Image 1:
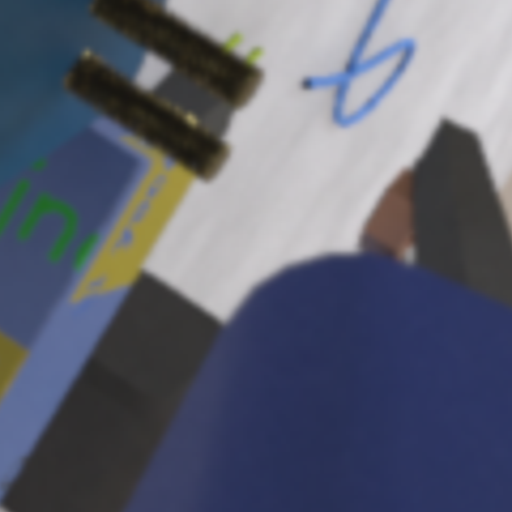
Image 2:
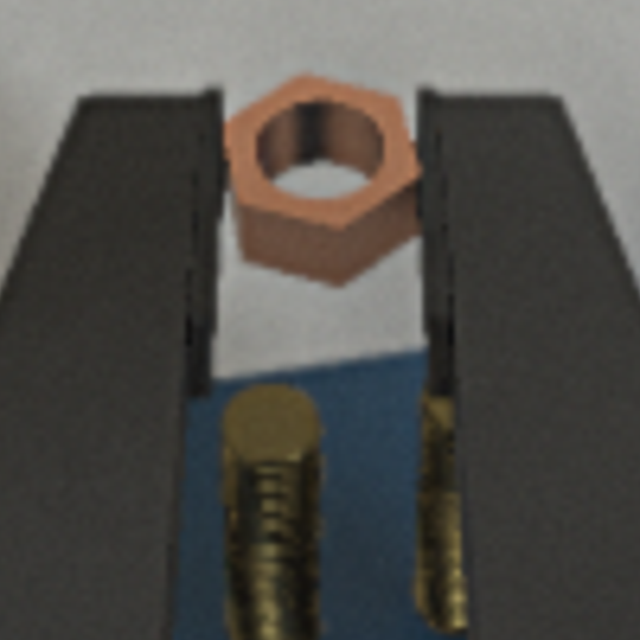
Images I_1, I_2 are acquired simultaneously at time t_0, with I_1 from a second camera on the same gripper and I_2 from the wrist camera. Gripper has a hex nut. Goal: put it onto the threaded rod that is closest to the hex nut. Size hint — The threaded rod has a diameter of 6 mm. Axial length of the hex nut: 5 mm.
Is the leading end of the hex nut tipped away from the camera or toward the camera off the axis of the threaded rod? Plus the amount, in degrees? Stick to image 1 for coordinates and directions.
1° toward
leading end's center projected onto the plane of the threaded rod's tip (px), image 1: (236, 113)
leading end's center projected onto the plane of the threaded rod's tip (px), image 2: (321, 438)
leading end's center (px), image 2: (321, 212)
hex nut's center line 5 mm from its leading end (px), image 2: (320, 149)
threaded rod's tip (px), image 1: (251, 90)
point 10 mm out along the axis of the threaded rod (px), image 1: (321, 135)
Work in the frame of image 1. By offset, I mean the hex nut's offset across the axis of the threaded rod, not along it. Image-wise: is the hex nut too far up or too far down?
Too far down
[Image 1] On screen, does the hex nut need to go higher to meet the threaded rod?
Yes
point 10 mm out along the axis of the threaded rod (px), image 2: (268, 314)
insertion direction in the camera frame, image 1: [-0.83, -0.53, 0.16]
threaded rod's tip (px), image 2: (270, 421)
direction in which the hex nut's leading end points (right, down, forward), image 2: [0.01, 0.74, 0.67]
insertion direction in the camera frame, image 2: [0.00, 0.73, 0.69]
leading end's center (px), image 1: (379, 206)
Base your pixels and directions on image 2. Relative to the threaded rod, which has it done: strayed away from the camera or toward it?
toward
